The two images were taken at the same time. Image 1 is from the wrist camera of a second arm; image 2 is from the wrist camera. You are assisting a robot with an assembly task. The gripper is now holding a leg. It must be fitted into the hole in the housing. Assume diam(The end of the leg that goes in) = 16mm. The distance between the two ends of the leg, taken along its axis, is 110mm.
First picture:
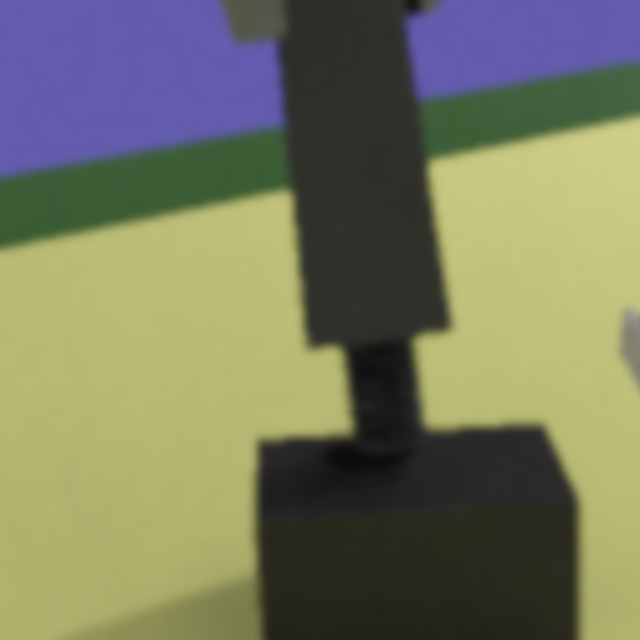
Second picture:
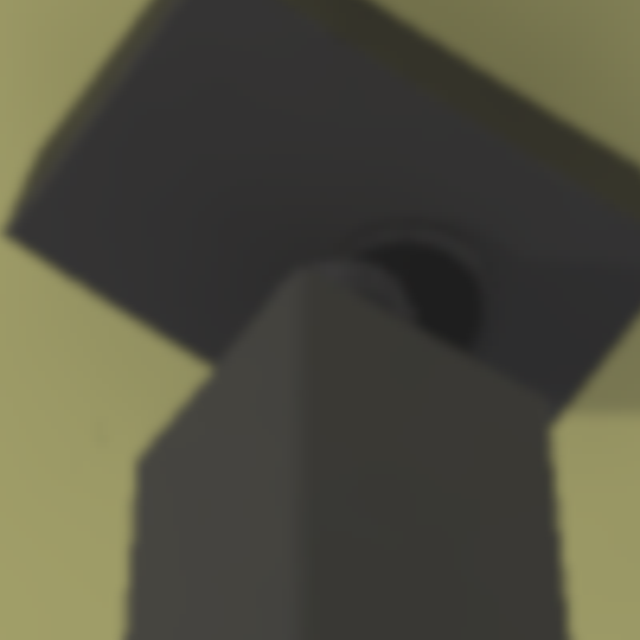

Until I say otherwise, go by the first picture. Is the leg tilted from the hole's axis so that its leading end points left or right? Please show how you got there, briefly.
Leading end at (389, 440)
50 mm back along its center line: (359, 194)
If it were straight, that would be at (379, 198)
The difference has a component of 19.4 px left
At about 5.23 px/mm, that's 19.4 / 5.23 = 3.7 mm
Its back end leans asin(3.7 / 50) = 4° that way, so its leading end points right
So: right

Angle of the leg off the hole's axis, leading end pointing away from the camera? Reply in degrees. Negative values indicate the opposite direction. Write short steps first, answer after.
If it were straight, the leg would be seen about 67° from end-on
It's seen about 73° from end-on
Its back end leans 73 - 67 = 6° farther from the camera, so its leading end points closer to the camera
So: -6

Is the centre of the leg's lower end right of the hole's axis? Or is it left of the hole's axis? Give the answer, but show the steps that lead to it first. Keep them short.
Leading end at (389, 440), hole at (365, 455)
Gap along the axis ≈ 1.2 mm
Pushed straight in, it lands at (390, 446)
Its miss has a component of 25.4 px right
Scale that way ≈ 5.02 px/mm
Offset = 25.4 / 5.02 = 5.1 mm
So: right

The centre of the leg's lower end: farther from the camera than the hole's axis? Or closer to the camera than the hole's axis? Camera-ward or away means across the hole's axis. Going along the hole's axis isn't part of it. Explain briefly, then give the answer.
The first picture: leading end at (389, 440), hole at (365, 455)
The second picture: leading end at (339, 320), hole at (404, 313)
Let g be the gap along the axis, d the offset away from the first picture's camera, and s the offset to the right in the first picture
s ≈ 5.1 mm
In the first picture it looks 2.8 mm out along the axis: 0.91 g + 0.41 d = 2.8
In the second picture it looks -6.6 mm across the axis (right is positive): -0.71 d - 0.71 s = -6.6
Solving: g = 1.2 mm, d = 4.2 mm
So: farther

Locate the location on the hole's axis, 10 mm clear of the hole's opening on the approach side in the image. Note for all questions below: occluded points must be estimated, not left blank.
(362, 409)

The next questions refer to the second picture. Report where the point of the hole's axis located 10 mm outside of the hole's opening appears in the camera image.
(409, 348)

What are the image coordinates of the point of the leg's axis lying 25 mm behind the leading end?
(341, 449)

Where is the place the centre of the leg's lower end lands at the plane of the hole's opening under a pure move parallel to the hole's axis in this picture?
(339, 316)
